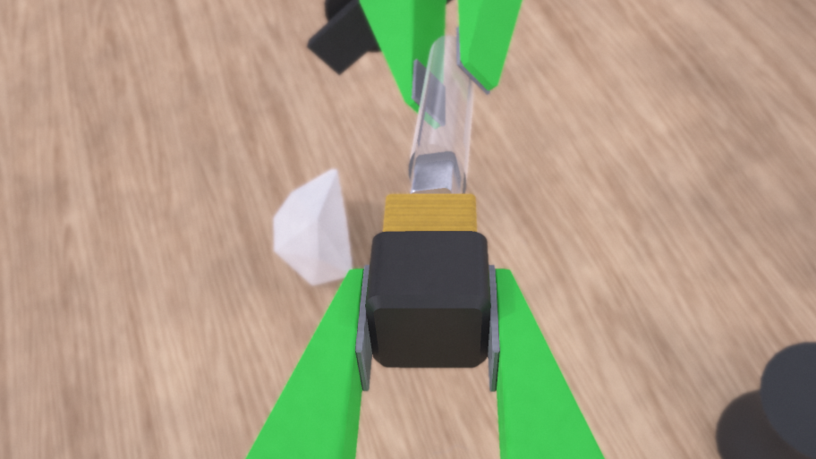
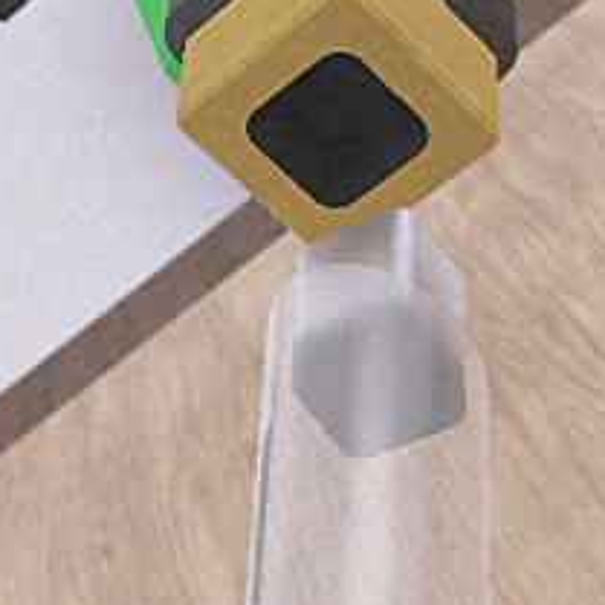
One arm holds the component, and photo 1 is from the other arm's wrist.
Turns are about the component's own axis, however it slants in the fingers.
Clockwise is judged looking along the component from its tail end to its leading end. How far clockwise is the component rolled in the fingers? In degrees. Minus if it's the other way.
-29
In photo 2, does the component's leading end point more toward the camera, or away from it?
away
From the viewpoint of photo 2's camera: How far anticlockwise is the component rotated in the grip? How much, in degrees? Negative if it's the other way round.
29
